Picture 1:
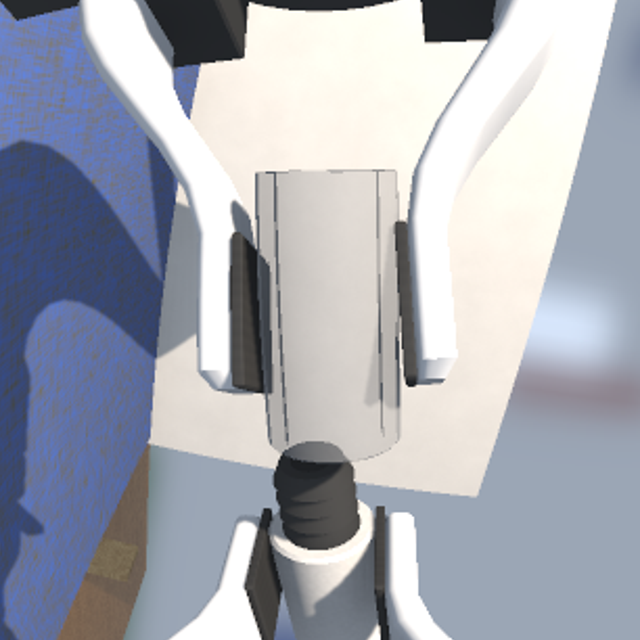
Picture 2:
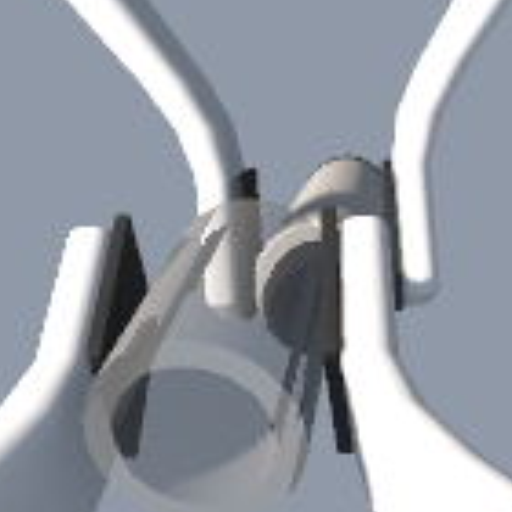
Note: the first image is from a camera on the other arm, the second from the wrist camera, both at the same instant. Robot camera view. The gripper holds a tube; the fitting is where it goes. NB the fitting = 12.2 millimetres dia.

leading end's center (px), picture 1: [334, 436]
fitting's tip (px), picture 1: [311, 459]
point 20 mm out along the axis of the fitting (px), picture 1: [293, 334]
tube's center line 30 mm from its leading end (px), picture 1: [326, 200]
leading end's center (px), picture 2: [256, 274]
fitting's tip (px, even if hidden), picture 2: [313, 311]
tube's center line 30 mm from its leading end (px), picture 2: [201, 416]
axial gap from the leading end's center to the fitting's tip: 8.1 mm
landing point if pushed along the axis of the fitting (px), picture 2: [265, 260]
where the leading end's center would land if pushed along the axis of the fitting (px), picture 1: [340, 484]
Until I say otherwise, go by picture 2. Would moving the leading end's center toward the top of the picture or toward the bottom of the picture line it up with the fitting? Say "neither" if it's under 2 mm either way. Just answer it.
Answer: down
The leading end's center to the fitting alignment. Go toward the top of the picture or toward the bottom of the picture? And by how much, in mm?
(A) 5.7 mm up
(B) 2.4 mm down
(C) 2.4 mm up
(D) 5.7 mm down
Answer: D
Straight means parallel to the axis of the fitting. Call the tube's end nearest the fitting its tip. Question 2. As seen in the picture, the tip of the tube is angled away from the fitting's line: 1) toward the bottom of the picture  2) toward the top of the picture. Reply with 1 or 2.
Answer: 2
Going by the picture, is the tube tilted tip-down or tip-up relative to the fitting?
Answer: tip-up
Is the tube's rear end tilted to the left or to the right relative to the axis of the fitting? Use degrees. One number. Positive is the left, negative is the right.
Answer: 1.4
